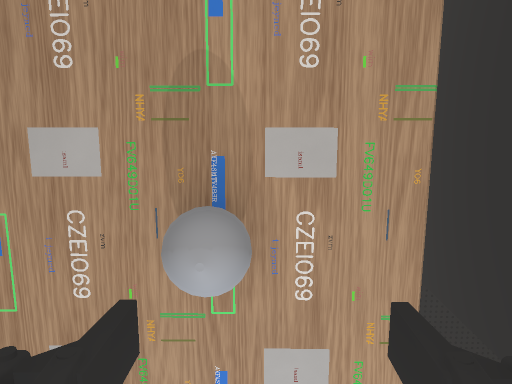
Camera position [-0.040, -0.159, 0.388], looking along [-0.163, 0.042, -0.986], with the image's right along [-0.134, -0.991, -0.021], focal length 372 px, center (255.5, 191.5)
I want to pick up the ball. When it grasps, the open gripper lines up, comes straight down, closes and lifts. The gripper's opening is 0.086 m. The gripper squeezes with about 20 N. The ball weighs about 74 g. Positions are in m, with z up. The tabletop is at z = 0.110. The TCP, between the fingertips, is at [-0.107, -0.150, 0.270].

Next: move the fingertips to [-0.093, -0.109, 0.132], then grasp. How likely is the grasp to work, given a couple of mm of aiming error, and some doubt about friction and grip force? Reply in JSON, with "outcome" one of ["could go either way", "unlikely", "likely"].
{"outcome": "could go either way"}
